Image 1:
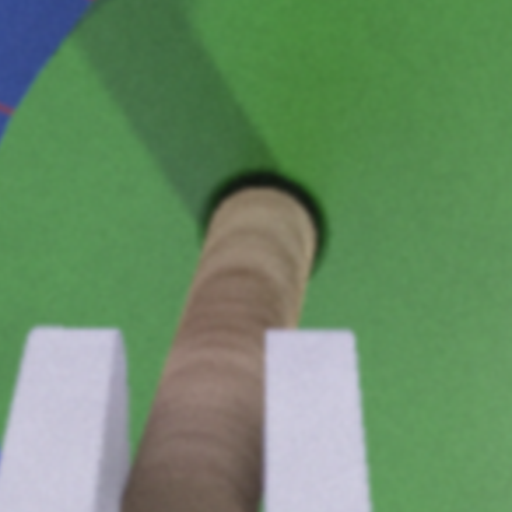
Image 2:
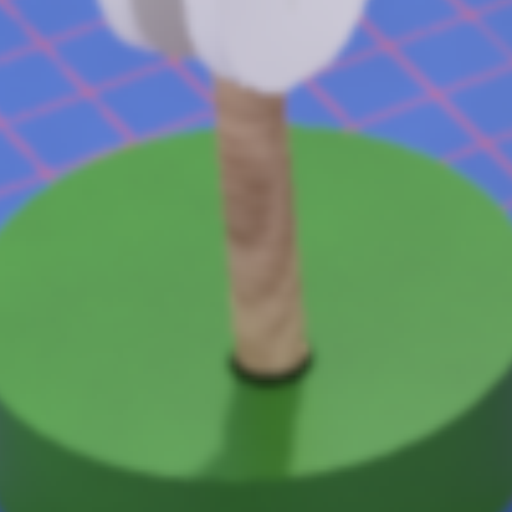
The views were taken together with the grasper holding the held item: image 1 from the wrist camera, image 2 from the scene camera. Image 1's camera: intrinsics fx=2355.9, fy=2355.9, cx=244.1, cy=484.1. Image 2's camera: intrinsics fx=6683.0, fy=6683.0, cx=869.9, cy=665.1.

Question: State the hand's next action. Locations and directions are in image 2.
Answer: It's lined up and straight, so guide it straight in.
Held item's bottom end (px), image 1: [261, 239]
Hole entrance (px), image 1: [263, 232]
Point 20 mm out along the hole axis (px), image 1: [231, 334]
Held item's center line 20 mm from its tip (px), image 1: [233, 344]
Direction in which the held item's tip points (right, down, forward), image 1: [0.09, -0.42, 0.90]
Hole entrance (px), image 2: [271, 359]
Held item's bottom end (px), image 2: [271, 350]
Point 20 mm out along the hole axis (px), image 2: [259, 206]
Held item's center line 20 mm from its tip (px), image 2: [257, 195]
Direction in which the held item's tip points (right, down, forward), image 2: [0.01, 0.75, 0.66]
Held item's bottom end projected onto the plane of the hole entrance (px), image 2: [271, 359]
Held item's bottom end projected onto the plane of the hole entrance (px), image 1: [263, 233]
